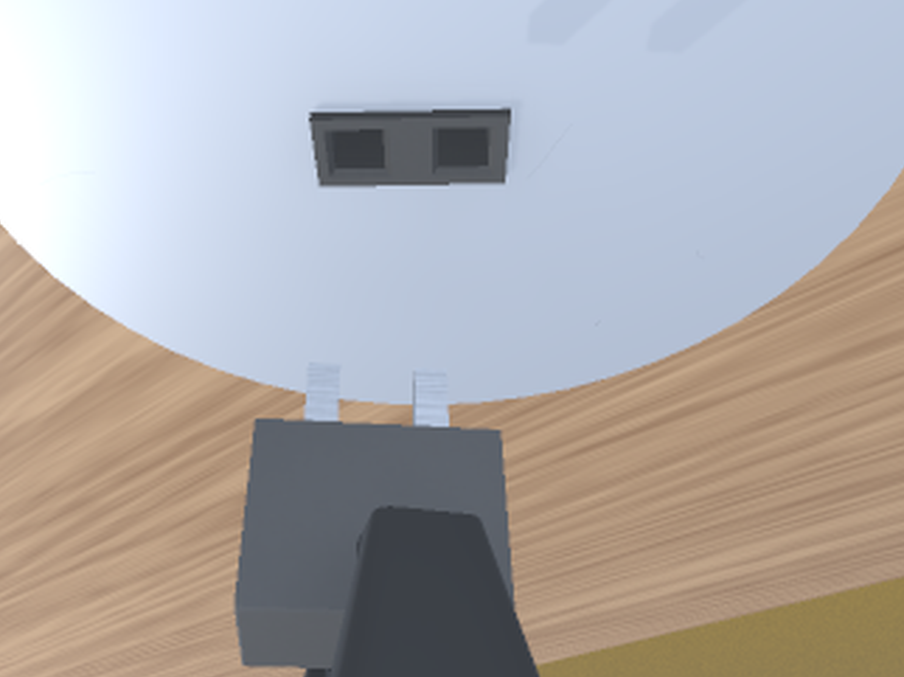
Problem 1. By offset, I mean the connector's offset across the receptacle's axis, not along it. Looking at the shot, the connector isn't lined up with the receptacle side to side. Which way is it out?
Left
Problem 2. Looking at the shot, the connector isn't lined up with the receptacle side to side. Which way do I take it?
Right
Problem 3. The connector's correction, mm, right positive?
3.7 mm
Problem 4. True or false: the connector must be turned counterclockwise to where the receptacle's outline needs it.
True
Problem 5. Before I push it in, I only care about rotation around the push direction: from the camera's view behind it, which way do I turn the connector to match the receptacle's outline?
Counterclockwise
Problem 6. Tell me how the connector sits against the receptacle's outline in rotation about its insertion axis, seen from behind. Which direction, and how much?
Clockwise, 6 degrees
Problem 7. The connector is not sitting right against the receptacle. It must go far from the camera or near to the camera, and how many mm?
Near to the camera, by 12.8 mm.
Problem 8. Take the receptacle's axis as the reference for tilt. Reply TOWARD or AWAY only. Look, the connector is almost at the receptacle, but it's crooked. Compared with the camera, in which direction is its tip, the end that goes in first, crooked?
AWAY
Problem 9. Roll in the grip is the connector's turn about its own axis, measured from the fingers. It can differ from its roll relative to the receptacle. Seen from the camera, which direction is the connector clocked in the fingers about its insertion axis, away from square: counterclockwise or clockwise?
counterclockwise
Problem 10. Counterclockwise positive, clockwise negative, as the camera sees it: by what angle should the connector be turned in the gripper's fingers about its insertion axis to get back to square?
-9°
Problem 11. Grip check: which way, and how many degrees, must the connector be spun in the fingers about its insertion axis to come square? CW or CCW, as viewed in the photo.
CW 9°
